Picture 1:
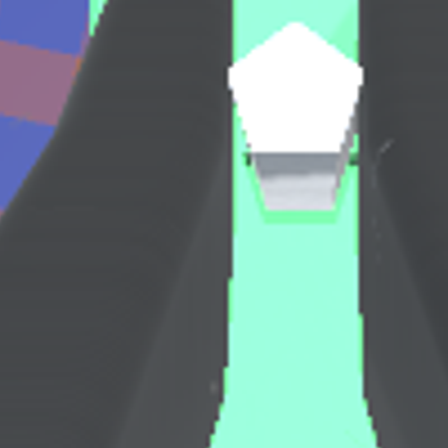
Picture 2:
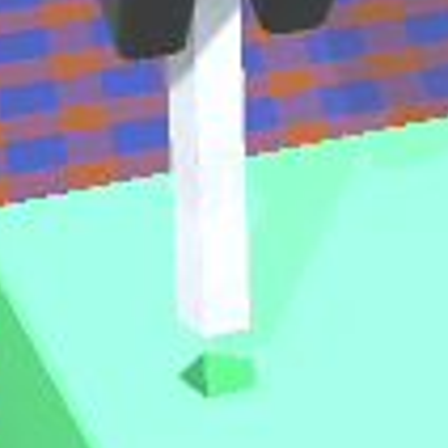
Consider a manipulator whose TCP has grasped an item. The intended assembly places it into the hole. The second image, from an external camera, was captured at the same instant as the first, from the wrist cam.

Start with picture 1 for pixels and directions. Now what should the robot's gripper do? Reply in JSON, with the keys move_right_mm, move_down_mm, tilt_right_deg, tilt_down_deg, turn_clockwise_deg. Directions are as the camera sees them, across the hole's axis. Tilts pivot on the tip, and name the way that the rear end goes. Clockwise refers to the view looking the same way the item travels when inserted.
{"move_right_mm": 0.0, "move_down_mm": 0.2, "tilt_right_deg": 0, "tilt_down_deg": 0, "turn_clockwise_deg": 0}
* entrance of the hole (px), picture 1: (300, 174)
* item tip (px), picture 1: (299, 164)
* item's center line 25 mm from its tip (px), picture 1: (297, 133)
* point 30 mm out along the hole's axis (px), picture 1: (299, 139)
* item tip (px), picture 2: (216, 315)
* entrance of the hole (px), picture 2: (219, 374)
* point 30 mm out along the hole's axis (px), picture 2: (211, 104)
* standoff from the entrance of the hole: 6.6 mm
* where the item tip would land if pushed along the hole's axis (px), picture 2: (218, 373)
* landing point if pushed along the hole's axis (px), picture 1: (300, 171)
